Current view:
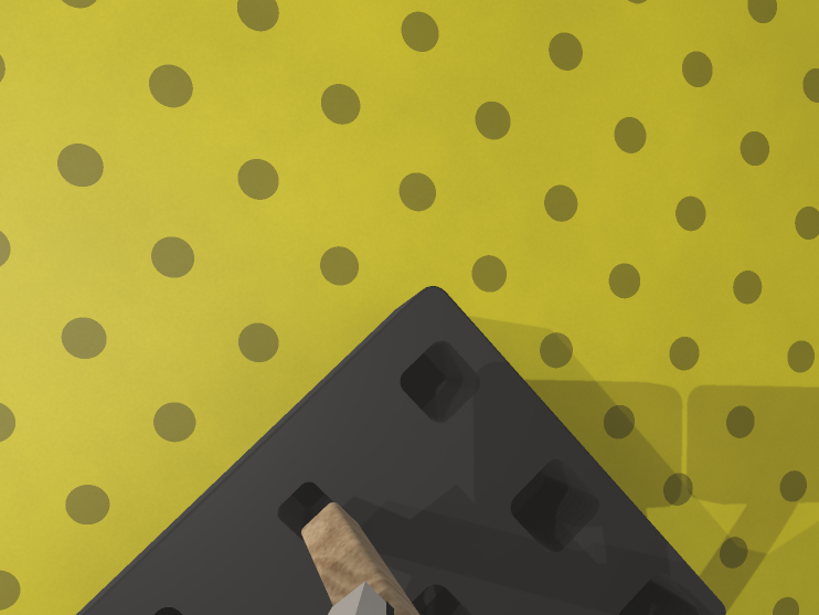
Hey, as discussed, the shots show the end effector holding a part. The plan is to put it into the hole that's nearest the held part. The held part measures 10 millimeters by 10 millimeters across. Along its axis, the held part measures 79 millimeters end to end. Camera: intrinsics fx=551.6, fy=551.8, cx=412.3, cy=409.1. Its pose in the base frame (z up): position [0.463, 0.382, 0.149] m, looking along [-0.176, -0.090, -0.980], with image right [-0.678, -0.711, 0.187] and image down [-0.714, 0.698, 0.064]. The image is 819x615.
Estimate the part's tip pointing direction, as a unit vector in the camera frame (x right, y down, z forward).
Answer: [-0.37, -0.23, 0.90]
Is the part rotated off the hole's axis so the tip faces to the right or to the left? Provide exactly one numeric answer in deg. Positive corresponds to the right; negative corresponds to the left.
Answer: -11
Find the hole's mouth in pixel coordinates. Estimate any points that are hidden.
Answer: [308, 511]
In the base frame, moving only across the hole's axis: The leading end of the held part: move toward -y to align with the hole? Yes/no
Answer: No
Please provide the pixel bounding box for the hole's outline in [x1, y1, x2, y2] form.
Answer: [272, 477, 343, 545]
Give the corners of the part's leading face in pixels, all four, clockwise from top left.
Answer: [298, 532], [333, 499], [362, 527], [328, 560]
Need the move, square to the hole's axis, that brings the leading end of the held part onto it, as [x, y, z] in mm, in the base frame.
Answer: [4.4, 2.4, 0.0]
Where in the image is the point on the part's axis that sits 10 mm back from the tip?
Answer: [342, 551]
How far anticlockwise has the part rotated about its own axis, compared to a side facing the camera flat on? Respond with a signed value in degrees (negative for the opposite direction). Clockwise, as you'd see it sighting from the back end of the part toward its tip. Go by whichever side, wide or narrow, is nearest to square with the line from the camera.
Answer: 15
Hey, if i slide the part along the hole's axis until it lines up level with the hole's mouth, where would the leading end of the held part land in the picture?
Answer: [329, 517]
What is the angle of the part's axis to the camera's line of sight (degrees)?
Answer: 29
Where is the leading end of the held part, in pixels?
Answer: [331, 530]
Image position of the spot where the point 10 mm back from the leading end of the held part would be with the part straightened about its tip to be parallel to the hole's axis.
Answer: [333, 544]
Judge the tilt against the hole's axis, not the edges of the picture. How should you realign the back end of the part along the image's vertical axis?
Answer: Tilt it up
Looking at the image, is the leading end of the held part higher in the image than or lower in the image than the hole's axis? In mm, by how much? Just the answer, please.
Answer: 1.5 mm lower
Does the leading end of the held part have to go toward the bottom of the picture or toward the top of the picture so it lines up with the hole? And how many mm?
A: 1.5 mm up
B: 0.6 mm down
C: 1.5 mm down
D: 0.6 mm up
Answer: A
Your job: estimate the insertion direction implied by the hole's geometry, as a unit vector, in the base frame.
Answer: [0.00, 0.00, -1.00]
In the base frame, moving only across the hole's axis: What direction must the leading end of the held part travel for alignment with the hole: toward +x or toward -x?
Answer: +x
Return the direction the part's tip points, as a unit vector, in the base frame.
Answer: [0.26, 0.02, -0.97]
